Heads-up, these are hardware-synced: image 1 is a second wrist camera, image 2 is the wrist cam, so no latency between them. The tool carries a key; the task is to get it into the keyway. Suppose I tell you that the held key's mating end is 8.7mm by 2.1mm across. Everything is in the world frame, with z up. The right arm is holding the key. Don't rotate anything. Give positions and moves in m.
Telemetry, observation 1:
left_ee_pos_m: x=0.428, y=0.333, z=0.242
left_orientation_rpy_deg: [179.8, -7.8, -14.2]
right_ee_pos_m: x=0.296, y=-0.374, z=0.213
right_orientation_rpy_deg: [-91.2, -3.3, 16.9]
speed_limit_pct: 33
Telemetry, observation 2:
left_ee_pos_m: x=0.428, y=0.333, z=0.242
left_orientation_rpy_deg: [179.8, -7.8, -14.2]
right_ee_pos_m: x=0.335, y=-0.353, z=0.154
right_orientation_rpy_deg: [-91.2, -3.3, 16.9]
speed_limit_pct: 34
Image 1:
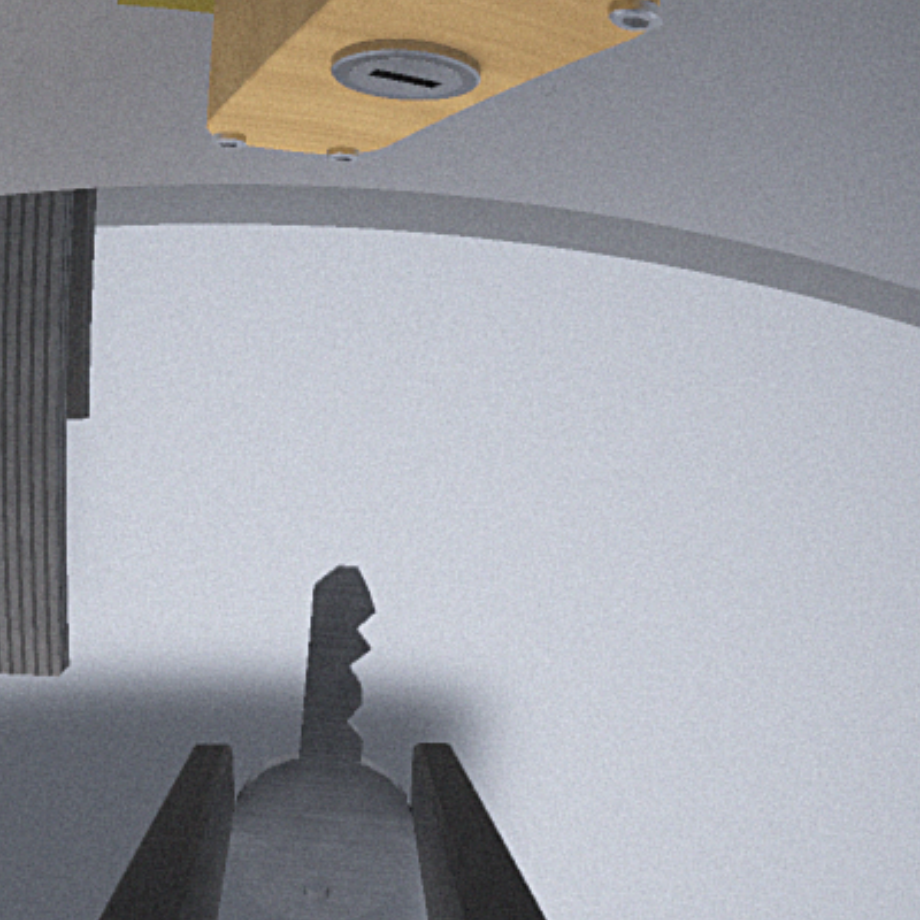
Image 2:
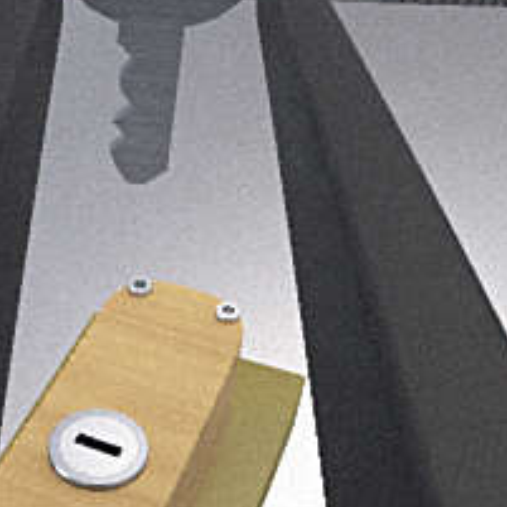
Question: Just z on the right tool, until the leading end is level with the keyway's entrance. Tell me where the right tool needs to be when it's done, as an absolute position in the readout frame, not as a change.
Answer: x=0.335, y=-0.353, z=0.087
